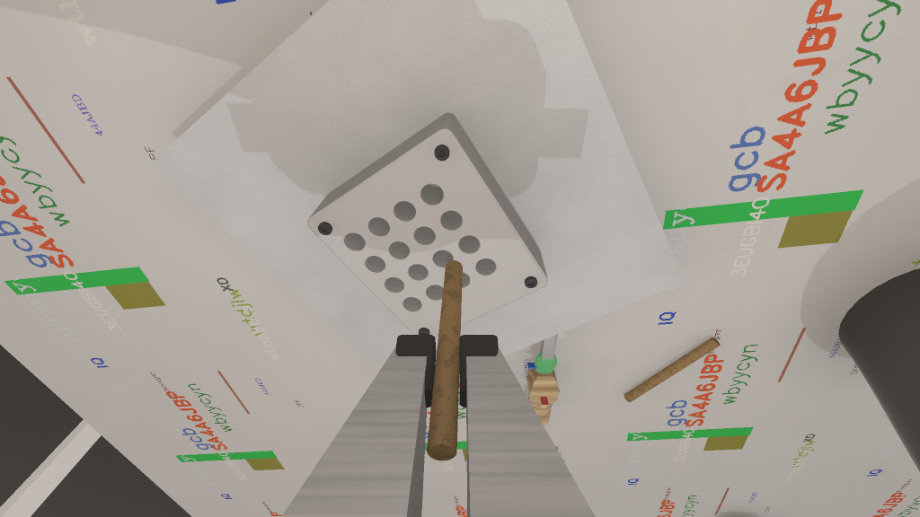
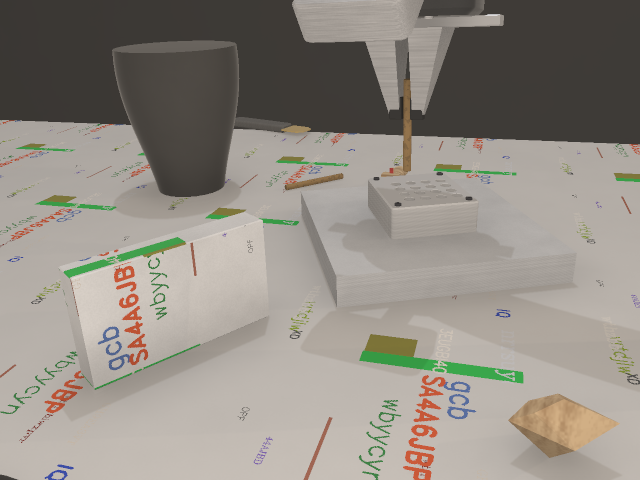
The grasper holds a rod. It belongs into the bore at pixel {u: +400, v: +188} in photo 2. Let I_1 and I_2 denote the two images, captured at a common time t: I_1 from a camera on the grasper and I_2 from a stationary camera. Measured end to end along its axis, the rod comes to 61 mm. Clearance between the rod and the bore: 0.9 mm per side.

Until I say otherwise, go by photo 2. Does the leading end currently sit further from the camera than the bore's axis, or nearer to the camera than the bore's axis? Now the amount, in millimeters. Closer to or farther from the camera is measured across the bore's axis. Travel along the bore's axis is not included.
1.3 mm nearer

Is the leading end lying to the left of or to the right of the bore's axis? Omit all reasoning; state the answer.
right

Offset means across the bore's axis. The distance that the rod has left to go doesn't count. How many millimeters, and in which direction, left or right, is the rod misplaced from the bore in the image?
4.4 mm, right

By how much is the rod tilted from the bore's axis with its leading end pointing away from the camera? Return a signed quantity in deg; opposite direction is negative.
2

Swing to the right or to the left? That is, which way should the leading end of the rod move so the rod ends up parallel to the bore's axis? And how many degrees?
1 degree left
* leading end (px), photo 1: (454, 267)
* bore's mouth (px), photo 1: (469, 245)
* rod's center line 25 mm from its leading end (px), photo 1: (450, 319)
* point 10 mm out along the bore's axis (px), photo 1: (468, 261)
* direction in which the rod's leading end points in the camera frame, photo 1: [0.02, -0.52, 0.85]
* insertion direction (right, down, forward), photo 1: [0.03, -0.55, 0.83]
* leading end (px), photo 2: (407, 170)
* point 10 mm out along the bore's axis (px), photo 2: (400, 174)
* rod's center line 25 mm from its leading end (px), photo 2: (407, 134)
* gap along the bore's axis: 13.5 mm
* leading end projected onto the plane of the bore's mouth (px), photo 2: (406, 189)
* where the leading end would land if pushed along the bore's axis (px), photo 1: (455, 244)
